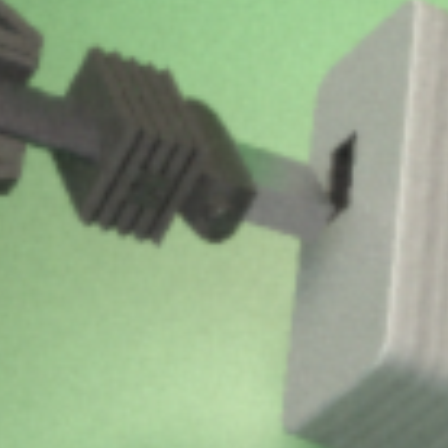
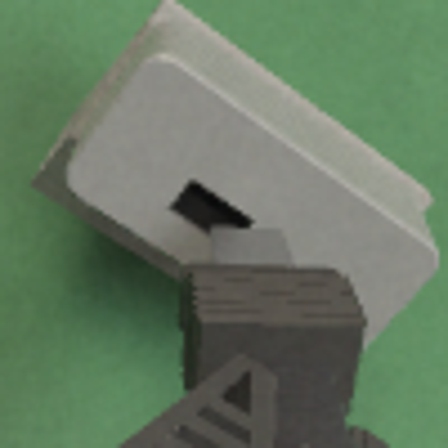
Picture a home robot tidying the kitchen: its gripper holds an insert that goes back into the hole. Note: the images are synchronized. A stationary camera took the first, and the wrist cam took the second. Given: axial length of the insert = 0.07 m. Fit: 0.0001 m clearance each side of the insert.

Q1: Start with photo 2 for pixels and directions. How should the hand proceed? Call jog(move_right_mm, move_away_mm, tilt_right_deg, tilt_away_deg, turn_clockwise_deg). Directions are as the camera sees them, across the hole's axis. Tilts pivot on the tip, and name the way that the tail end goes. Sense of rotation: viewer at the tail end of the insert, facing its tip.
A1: jog(-5.3, -2.8, -7, -2, 31)
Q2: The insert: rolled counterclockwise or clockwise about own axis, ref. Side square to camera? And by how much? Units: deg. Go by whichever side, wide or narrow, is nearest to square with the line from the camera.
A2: 19° clockwise
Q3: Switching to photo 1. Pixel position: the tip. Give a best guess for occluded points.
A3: (313, 204)
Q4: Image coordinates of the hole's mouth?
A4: (340, 178)
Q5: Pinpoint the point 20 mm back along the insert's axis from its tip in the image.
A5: (184, 163)
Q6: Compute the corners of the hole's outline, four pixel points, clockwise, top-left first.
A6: (332, 153), (354, 133), (347, 205), (325, 224)
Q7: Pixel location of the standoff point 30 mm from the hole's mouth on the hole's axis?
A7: (145, 99)
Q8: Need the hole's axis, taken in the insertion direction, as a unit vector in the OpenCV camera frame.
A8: [0.84, 0.37, 0.38]
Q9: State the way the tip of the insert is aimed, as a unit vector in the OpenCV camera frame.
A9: [0.83, 0.30, 0.48]
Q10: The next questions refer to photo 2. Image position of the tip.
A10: (244, 243)
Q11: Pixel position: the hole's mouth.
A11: (211, 215)
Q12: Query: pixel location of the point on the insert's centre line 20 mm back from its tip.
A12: (261, 309)
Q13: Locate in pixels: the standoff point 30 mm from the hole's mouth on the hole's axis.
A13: (205, 307)
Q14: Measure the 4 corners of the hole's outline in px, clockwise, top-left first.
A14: (192, 181), (251, 221), (230, 248), (170, 208)
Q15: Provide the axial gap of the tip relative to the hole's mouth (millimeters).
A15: 3.9
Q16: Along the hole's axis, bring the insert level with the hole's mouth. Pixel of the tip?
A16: (244, 232)
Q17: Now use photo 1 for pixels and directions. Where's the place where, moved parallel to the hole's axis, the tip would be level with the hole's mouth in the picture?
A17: (339, 214)
